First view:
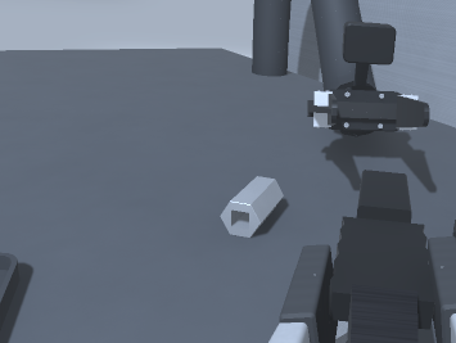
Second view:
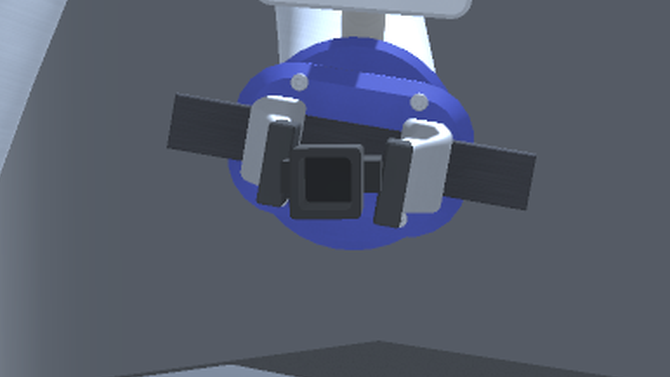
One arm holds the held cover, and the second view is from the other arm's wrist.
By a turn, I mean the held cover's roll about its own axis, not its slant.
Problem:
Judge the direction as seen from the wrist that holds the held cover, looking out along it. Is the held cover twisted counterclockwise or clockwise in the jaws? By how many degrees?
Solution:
clockwise, 10 degrees
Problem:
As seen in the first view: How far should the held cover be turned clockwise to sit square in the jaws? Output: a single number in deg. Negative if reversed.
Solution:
-10
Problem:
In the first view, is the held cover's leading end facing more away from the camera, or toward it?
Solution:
away
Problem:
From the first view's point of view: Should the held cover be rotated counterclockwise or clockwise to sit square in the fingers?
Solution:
counterclockwise
